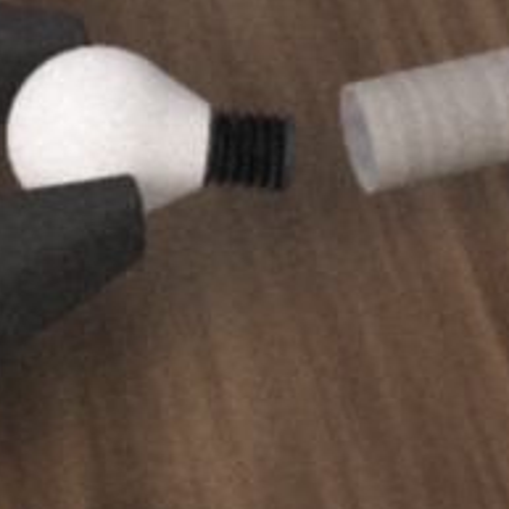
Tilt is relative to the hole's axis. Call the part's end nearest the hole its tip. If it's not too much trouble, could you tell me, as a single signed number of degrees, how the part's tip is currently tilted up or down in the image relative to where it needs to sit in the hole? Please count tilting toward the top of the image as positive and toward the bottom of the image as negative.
-18°
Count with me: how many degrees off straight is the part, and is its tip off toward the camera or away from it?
6 degrees, toward the camera.
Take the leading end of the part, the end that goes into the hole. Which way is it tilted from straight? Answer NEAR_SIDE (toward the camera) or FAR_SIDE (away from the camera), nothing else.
NEAR_SIDE
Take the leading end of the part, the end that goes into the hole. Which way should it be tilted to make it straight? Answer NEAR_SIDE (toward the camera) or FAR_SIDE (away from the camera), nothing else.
FAR_SIDE
